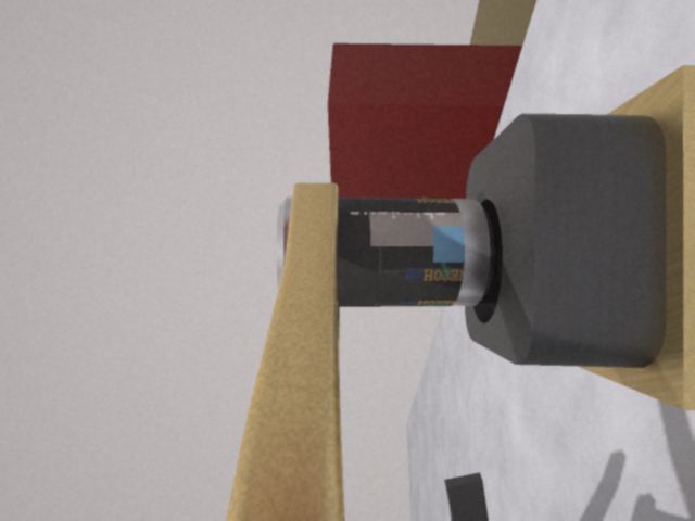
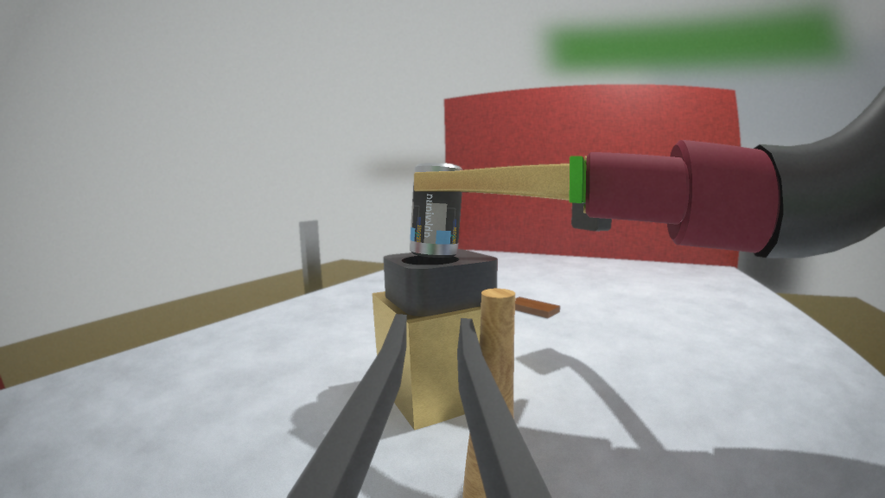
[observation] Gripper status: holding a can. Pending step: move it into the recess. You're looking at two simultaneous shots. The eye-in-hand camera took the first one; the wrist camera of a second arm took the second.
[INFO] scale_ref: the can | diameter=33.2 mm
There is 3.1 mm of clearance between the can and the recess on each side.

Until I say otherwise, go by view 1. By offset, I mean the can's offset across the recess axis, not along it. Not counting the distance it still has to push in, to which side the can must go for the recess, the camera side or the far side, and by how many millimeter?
To the far side, 3.4 mm.
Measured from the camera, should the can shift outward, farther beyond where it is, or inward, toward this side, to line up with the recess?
Outward
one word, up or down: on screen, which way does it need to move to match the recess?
down
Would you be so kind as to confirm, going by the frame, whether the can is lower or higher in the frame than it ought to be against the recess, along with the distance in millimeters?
Higher, 2.6 mm
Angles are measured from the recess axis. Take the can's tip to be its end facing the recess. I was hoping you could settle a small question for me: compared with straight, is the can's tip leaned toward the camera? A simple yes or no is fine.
No
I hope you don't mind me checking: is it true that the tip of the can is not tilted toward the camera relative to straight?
Yes
